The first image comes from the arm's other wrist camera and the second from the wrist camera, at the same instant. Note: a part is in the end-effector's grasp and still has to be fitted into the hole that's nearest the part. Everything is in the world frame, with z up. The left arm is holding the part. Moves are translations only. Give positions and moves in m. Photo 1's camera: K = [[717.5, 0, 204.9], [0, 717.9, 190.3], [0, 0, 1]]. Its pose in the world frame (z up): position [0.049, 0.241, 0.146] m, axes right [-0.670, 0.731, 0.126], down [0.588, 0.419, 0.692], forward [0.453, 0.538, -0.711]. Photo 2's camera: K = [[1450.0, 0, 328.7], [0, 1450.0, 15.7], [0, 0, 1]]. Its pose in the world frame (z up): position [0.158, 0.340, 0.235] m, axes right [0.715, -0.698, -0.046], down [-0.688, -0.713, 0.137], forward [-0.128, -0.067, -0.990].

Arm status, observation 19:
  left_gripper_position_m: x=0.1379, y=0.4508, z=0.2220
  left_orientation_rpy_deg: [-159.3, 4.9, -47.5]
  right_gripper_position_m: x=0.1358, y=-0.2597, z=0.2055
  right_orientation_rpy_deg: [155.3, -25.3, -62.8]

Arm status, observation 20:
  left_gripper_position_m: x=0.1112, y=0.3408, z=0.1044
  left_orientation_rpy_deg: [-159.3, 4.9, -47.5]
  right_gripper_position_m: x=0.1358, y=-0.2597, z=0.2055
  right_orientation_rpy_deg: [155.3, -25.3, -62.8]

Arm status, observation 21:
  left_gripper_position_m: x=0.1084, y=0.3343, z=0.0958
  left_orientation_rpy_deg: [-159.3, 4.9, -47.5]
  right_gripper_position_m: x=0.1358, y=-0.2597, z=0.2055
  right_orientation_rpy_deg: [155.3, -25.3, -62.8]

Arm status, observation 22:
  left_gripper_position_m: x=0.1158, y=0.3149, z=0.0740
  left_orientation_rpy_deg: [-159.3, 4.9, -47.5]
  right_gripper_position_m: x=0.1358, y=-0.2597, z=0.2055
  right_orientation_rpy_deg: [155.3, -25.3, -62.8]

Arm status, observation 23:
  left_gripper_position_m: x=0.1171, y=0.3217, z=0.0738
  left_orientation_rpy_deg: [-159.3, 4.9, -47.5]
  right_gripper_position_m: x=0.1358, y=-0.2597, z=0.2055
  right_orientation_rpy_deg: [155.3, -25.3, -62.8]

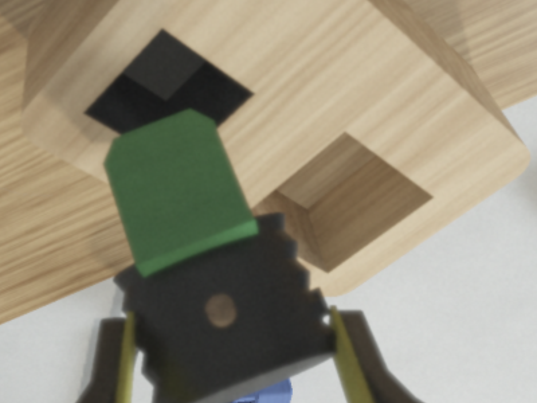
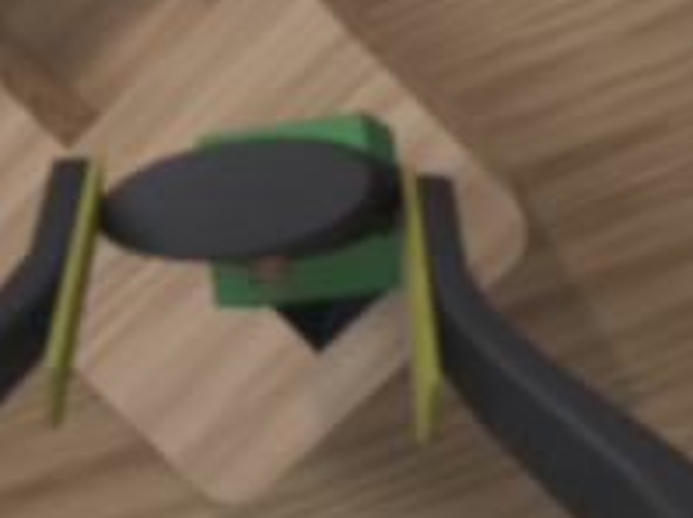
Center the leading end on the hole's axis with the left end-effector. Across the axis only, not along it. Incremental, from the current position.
x=-0.0055, y=-0.0015, z=0.0000
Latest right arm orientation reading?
[155.3, -25.3, -62.8]
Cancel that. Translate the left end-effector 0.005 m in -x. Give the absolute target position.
x=0.1121, y=0.3217, z=0.0738
